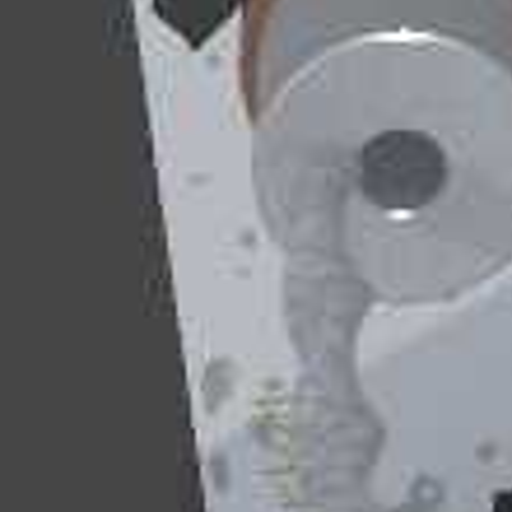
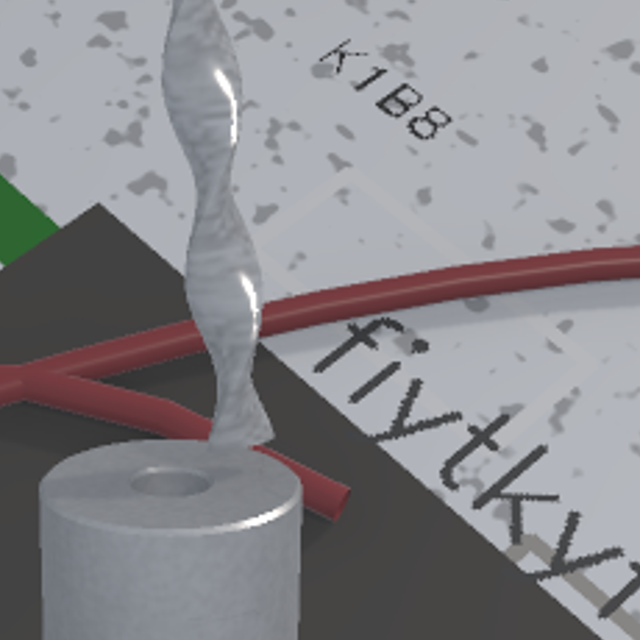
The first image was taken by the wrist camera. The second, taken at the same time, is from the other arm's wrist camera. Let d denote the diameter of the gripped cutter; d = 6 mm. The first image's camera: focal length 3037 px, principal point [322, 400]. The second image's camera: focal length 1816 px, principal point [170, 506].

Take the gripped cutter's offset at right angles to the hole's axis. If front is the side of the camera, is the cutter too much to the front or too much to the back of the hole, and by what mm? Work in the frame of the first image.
Too much to the front, 2 mm.
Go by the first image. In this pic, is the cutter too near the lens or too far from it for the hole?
Too near
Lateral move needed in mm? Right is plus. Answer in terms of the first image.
6 mm
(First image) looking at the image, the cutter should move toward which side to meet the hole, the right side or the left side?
the right side
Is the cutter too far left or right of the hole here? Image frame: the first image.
left
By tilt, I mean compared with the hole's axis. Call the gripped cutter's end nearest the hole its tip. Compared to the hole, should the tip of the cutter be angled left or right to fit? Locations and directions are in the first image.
Right.
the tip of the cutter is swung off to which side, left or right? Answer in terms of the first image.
left
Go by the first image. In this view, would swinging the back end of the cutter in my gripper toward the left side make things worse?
No
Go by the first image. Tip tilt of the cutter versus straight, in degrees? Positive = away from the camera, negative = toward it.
-7°
